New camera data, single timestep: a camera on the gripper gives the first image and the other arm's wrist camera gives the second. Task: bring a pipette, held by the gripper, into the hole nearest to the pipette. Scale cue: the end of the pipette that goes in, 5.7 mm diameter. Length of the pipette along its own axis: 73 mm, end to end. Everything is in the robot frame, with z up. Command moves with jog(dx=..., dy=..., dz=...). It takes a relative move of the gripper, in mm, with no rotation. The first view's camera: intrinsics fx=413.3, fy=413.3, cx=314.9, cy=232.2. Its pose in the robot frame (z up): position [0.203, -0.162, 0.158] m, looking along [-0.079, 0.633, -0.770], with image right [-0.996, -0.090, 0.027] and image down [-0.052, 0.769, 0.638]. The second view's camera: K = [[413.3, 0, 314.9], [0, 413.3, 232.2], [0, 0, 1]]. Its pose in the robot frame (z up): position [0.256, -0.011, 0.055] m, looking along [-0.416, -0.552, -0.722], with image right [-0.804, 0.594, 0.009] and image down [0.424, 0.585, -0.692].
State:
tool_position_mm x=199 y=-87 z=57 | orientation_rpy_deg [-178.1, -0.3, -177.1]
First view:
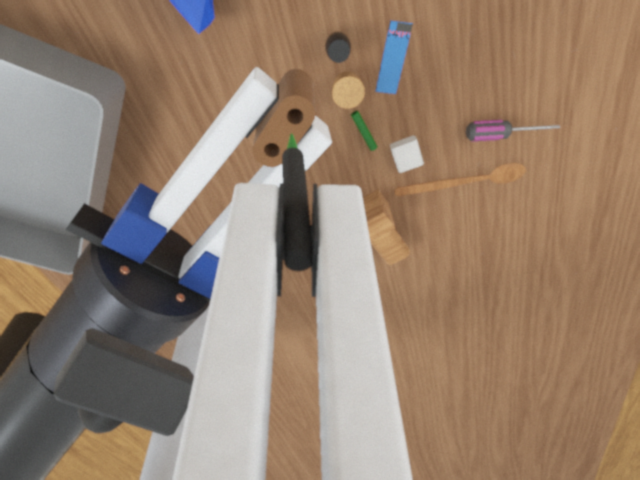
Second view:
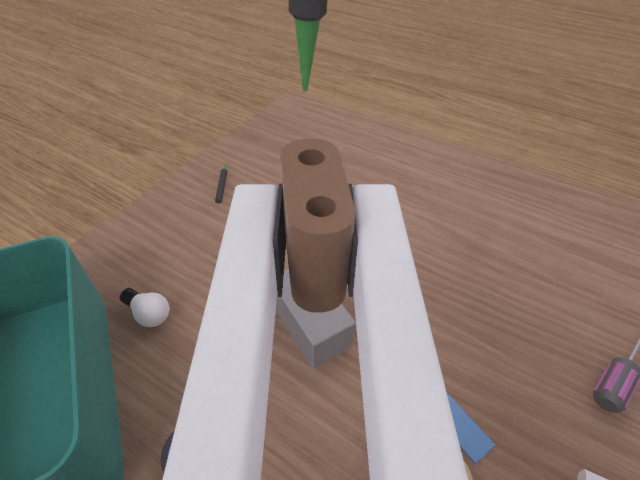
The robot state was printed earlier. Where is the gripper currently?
x=199 y=-87 z=57

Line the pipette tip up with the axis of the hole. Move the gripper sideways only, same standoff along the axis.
jog(dx=-1, dy=1, dz=0)
